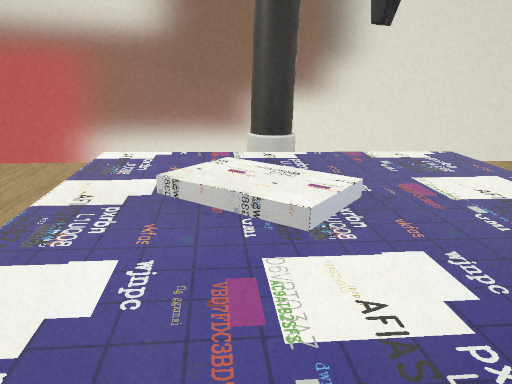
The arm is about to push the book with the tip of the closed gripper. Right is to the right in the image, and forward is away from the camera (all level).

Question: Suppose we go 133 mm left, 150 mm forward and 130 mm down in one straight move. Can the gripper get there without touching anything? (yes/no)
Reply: yes
